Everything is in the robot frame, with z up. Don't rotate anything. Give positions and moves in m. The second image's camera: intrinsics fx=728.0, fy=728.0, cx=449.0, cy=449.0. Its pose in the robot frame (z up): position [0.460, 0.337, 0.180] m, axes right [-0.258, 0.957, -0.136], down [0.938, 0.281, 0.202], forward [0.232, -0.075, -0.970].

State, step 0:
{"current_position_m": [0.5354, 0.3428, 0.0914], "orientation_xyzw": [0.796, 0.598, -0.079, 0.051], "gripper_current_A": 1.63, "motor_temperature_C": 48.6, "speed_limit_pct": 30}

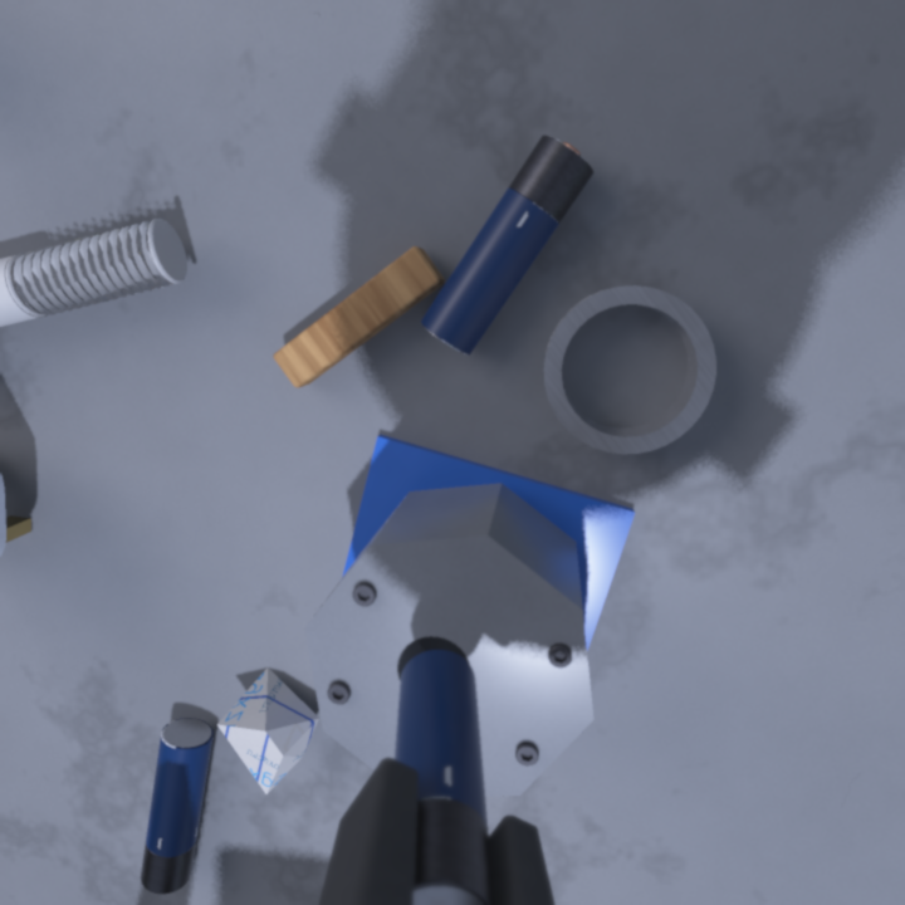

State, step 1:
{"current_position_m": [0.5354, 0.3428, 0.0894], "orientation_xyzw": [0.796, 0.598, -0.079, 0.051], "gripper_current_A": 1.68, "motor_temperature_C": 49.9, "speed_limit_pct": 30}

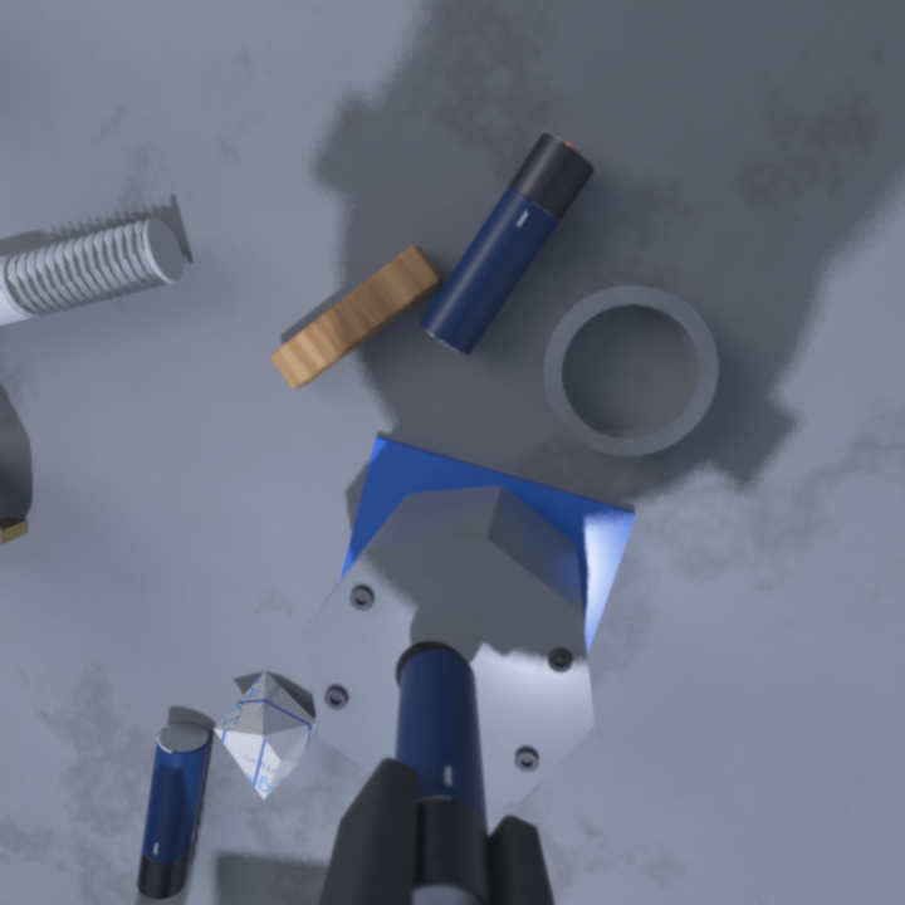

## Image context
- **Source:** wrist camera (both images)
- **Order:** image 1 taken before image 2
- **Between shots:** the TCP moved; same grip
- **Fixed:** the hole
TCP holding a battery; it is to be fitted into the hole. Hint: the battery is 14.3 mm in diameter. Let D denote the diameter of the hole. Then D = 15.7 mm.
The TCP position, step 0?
[0.5354, 0.3428, 0.0914]
